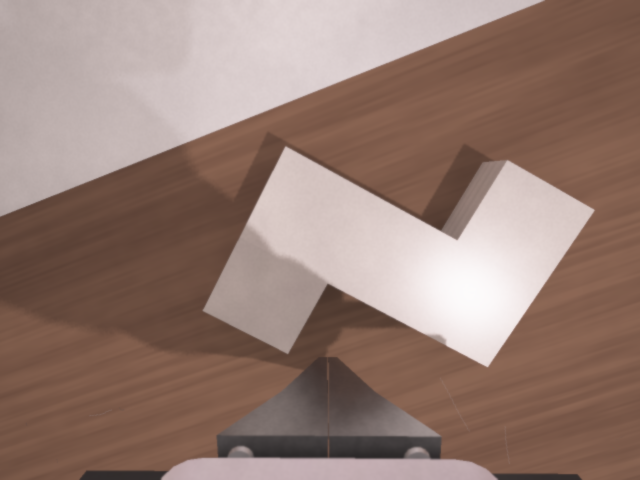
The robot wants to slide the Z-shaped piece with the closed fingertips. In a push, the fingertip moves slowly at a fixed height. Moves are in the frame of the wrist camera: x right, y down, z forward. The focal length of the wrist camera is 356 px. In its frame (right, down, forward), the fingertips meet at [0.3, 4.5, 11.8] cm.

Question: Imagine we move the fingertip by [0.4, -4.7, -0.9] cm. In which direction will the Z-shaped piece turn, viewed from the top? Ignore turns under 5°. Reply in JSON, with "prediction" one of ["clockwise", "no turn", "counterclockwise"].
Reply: {"prediction": "clockwise"}

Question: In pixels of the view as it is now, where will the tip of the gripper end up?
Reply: [342, 231]

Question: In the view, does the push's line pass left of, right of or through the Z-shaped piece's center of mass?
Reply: Left of it

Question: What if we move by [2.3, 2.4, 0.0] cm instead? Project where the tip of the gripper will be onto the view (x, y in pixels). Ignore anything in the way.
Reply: [395, 447]
